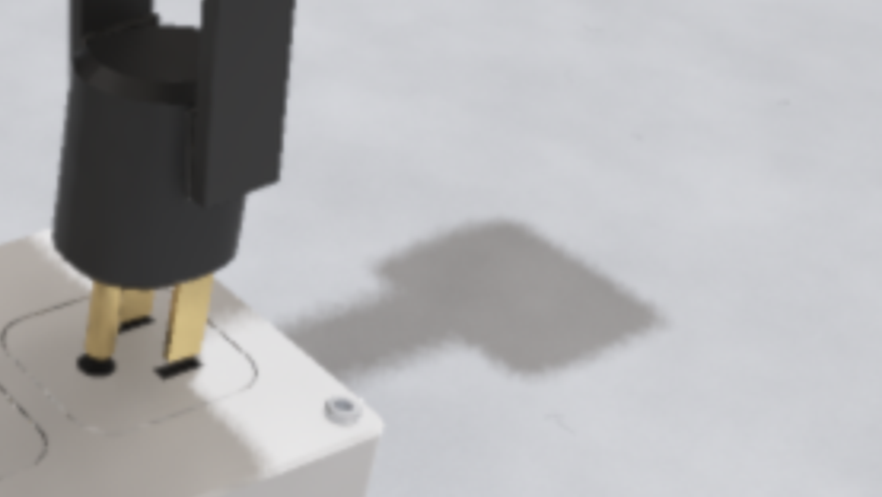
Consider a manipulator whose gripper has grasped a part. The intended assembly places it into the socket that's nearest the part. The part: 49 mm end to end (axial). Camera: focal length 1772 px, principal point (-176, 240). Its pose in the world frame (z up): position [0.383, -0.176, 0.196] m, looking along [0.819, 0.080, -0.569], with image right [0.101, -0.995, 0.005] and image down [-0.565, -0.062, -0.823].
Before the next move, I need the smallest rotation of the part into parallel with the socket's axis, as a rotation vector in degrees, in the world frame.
[-1, -6, 0]
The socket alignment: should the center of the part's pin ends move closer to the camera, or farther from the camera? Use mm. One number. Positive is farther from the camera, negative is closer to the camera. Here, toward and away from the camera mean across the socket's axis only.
0
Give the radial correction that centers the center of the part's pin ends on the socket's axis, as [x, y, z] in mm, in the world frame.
[0.4, 0.2, 0.0]
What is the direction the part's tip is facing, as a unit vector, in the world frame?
[-0.10, 0.02, -0.99]
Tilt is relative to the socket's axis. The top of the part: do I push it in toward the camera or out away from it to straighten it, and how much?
In toward the camera, 6 degrees
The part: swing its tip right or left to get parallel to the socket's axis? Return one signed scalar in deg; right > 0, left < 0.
1
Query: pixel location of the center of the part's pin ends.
(130, 344)
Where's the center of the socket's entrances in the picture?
(127, 354)
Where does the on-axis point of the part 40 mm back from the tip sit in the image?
(163, 110)
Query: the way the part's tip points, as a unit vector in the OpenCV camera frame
[-0.04, 0.87, 0.48]
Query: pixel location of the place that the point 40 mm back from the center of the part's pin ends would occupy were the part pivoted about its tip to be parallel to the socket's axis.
(158, 123)
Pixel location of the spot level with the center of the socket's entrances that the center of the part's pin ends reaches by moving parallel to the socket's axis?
(128, 355)
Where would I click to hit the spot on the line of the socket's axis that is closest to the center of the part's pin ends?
(128, 342)
